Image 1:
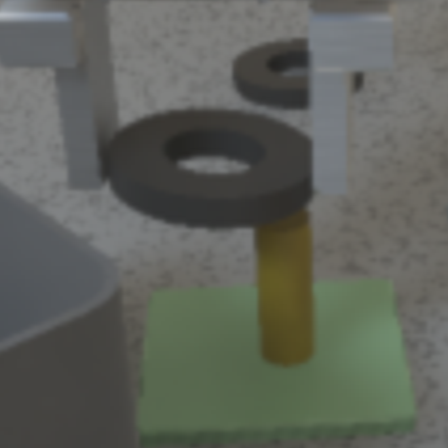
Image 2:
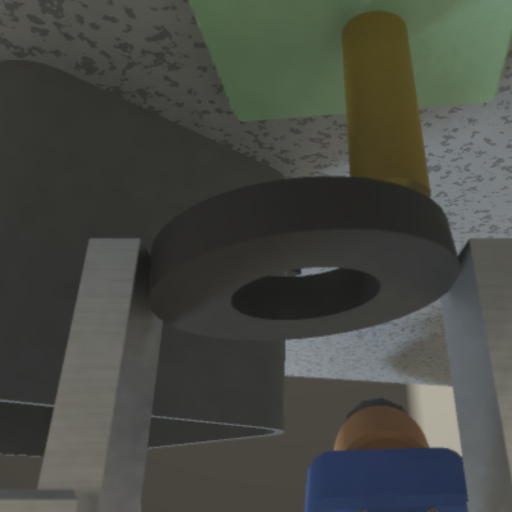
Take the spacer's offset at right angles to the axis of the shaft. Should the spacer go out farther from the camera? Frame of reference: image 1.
No

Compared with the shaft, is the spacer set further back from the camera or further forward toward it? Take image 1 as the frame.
Further back

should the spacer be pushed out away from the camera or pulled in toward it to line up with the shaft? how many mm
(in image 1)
pulled in toward the camera, 2.6 mm

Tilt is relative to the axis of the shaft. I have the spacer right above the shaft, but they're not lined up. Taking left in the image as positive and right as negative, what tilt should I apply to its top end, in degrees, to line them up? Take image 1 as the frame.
6°

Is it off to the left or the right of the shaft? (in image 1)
left

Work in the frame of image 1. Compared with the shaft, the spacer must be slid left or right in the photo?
Right

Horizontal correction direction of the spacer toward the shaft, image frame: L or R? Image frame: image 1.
R
